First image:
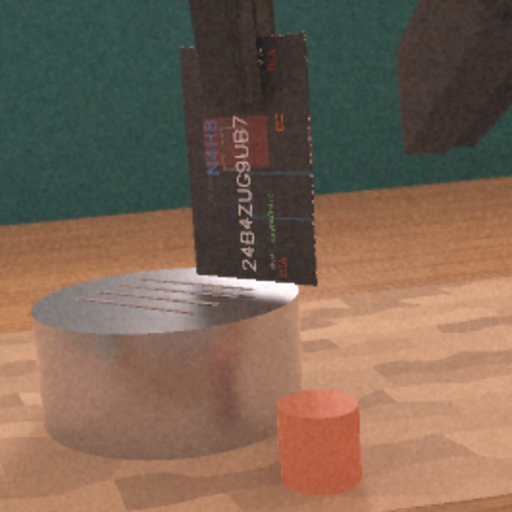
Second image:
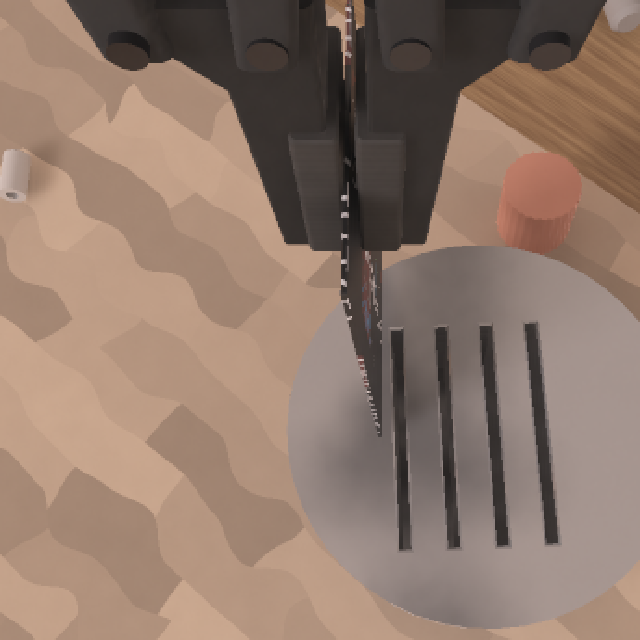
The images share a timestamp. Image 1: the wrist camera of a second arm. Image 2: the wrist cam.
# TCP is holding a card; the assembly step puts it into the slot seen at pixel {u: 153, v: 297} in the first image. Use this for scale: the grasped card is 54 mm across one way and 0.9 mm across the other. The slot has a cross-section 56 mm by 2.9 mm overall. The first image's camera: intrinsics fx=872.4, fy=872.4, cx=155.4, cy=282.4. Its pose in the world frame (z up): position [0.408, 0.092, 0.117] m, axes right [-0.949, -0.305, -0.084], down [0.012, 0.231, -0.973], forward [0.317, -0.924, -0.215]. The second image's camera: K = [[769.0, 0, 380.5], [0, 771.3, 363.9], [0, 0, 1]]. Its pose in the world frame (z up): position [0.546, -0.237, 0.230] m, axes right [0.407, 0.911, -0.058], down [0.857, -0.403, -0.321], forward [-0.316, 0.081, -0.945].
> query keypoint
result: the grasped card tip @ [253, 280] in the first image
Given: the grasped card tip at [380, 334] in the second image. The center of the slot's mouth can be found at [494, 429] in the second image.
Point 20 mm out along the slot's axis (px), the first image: [149, 244]
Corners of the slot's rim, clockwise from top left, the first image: [96, 292], [101, 290], [217, 303], [212, 305]
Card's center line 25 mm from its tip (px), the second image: [373, 294]
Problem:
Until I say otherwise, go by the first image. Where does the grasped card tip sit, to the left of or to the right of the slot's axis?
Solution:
Right
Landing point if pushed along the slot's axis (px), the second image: [380, 337]
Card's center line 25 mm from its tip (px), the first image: [249, 213]
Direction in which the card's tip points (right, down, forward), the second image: [0.06, 0.32, 0.95]
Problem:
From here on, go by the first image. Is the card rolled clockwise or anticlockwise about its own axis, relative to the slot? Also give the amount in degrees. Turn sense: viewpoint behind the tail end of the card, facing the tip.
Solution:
Clockwise, 2°
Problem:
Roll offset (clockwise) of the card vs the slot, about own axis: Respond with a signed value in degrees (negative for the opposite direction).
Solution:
2
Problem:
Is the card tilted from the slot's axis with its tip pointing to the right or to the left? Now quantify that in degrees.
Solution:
0°
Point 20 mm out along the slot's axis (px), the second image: [501, 408]
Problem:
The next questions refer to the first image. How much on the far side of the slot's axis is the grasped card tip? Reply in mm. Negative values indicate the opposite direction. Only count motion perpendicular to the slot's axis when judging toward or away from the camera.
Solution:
5.7
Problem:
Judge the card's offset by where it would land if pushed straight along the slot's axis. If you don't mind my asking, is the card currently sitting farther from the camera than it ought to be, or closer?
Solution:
farther
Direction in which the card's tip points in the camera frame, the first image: [0.08, 0.97, 0.22]
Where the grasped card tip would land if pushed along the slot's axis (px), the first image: [254, 286]
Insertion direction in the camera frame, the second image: [0.06, 0.32, 0.95]
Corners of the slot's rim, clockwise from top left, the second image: [479, 324], [491, 324], [509, 545], [497, 545]
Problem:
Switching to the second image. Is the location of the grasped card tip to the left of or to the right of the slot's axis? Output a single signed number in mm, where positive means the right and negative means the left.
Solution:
-29.4
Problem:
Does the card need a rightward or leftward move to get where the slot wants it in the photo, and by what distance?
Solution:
Rightward, 29.4 mm
